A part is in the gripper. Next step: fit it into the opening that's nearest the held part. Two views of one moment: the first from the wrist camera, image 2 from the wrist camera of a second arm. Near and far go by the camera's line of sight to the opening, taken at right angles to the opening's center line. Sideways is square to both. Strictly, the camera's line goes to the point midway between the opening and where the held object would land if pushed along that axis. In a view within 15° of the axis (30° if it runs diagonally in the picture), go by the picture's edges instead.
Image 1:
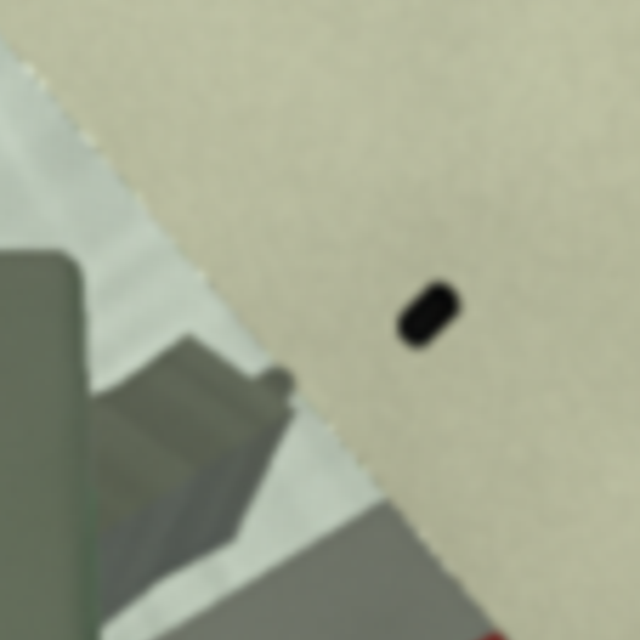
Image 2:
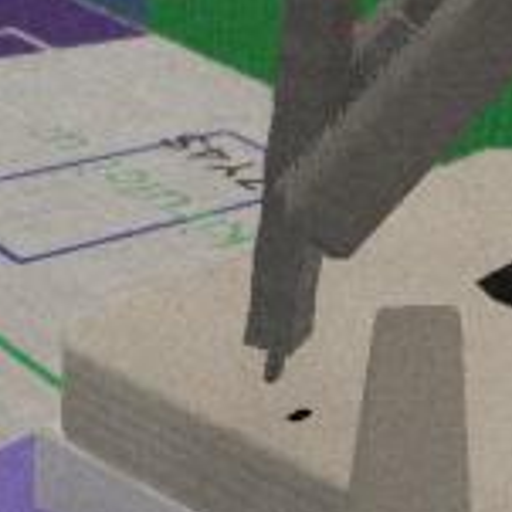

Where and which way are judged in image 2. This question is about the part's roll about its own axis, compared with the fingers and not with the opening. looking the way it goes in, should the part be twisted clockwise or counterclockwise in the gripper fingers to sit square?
counterclockwise

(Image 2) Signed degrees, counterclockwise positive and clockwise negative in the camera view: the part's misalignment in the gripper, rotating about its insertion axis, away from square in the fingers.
-26.1°

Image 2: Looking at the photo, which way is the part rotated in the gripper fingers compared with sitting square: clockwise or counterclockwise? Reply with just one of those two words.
clockwise

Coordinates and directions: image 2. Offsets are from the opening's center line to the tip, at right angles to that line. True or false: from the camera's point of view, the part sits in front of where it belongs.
True

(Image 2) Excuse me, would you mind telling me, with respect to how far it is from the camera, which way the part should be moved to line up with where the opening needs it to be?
Farther from the camera

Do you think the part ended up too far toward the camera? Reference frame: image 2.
Yes

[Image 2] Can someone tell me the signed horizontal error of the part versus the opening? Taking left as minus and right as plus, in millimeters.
-4.2 mm

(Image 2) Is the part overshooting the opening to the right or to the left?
left

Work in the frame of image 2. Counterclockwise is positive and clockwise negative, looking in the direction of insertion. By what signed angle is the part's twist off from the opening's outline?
+16.6°

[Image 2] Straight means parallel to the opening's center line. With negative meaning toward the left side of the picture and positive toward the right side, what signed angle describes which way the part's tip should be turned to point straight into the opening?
+1.8°

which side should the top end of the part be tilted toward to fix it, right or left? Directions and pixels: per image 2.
left
